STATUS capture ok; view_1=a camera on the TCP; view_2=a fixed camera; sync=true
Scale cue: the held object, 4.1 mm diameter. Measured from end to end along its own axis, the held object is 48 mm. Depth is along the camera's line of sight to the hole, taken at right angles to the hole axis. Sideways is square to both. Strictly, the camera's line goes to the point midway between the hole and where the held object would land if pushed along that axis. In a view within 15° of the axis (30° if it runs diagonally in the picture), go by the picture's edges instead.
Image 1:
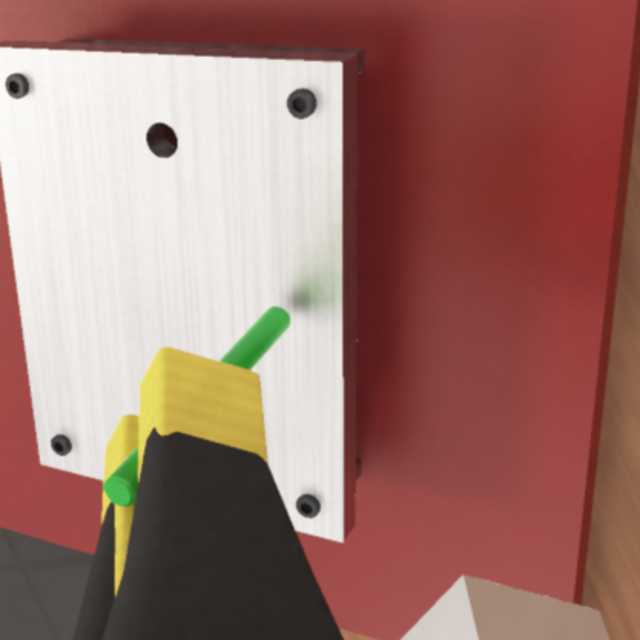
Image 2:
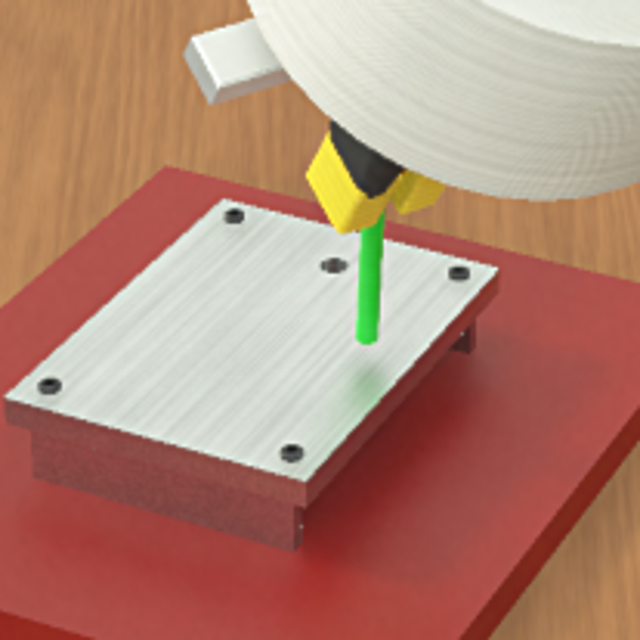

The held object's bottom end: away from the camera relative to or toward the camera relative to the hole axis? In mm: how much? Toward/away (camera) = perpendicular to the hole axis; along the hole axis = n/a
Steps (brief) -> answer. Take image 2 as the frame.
Image 2: tip at x=367, y=340, hole at x=334, y=265
Image 1: tip at x=278, y=317, hole at x=161, y=140
Let g be the gap along the axis, d the offset away from image 2's camera, and s the offset to the right in image 2
s ≈ 5.8 mm
In image 2 it looks -13.0 mm out along the axis: 0.86 g + 0.52 d = -13.0
In image 1 it looks 29.9 mm across the axis (down is positive): -1.0 d + 0.01 s = 29.9
Solving: g = 2.9 mm, d = -29.8 mm
=> Toward, 29.8 mm

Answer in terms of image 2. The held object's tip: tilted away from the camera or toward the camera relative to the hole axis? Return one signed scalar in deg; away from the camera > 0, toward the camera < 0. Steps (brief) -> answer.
Tip at x=367, y=340
20 mm back along its center line: x=371, y=243
If it were straight, that would be at x=366, y=240
The difference has a component of 2.4 px toward the camera
At about 3.0 px/mm, that's 2.4 / 3.0 = 0.8 mm
Its back end leans asin(0.8 / 20) = 2° that way, so its tip points away from the camera
=> 2

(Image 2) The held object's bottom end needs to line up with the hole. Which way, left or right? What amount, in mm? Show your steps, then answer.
Tip at x=367, y=340, hole at x=334, y=265
Gap along the axis ≈ 2.9 mm
Pushed straight in, it lands at x=367, y=354
Its miss has a component of 32.4 px right
Scale that way ≈ 5.63 px/mm
Offset = 32.4 / 5.63 = 5.8 mm
=> Left, 5.8 mm
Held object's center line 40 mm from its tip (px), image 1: x=150, y=457
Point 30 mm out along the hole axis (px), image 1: x=42, y=206
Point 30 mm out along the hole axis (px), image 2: x=332, y=120
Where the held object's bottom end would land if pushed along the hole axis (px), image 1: x=287, y=310

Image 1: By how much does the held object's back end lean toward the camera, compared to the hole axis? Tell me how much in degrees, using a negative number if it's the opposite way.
2

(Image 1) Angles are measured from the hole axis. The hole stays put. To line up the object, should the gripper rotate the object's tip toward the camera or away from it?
Rotate the tip 2° toward the camera.

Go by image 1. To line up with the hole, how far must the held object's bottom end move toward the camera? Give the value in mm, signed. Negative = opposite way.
-0.7
